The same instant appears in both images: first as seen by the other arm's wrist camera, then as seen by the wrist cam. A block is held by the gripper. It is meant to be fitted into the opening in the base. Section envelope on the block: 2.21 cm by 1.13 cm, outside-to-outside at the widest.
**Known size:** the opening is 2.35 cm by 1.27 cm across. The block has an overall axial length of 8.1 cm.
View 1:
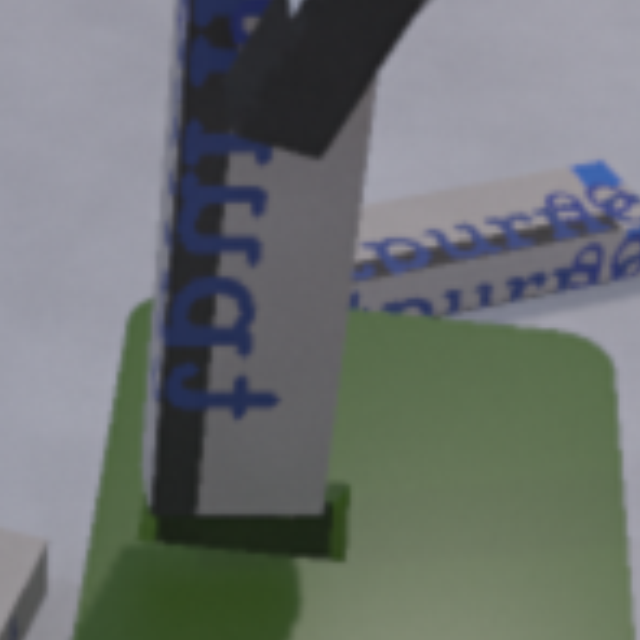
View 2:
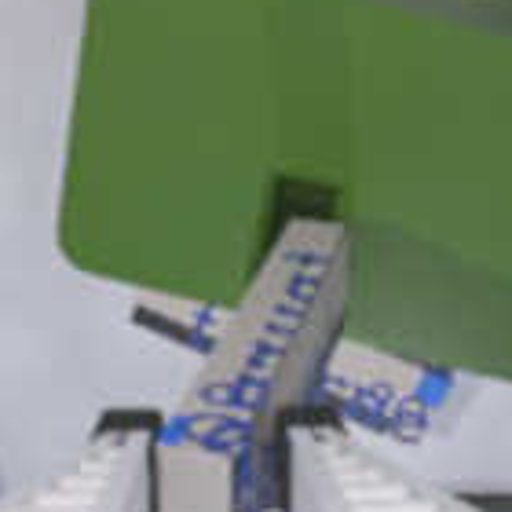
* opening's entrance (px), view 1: [245, 511]
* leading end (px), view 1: [230, 494]
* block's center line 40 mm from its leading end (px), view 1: [258, 211]
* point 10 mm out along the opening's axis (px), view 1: [252, 452]
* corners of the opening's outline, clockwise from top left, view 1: [161, 473], [335, 491], [331, 551], [153, 532]
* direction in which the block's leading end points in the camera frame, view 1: [-0.05, 0.77, 0.63]
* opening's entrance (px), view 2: [295, 239]
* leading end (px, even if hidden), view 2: [319, 273]
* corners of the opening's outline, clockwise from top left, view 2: [276, 179], [339, 194], [313, 296], [254, 281]
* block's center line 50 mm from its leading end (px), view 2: [253, 403]
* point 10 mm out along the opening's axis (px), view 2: [288, 260]
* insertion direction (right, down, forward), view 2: [0.21, -0.48, 0.85]
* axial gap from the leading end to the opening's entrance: 7.8 mm
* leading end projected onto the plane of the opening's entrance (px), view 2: [324, 256]
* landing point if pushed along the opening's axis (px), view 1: [225, 540]

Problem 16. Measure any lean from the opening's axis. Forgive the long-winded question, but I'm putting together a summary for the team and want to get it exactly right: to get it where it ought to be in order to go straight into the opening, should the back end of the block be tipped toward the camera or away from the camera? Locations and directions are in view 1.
Toward

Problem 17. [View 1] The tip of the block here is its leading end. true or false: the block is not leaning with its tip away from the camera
true

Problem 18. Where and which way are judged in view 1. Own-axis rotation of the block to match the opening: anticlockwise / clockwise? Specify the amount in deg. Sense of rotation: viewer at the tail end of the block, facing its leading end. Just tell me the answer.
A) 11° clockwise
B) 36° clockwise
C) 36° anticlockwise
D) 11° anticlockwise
A

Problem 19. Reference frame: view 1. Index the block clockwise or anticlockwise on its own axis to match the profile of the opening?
clockwise

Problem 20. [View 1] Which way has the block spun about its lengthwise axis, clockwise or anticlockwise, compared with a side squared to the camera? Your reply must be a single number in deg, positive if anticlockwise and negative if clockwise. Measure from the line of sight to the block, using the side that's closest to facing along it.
10

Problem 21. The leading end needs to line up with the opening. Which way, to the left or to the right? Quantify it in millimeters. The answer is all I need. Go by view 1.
right, 2.2 mm

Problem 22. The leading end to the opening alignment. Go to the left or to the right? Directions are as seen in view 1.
right

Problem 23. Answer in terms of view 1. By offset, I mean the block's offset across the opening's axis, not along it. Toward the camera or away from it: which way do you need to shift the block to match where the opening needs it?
Away

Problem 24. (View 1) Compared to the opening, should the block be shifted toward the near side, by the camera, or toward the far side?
Toward the far side, 6.4 mm.

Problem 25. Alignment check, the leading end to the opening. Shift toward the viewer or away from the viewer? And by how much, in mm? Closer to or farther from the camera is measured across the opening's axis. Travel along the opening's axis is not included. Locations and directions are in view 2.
toward, 1.9 mm

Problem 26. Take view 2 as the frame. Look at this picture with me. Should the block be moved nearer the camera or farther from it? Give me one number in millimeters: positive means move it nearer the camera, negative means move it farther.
+1.9 mm
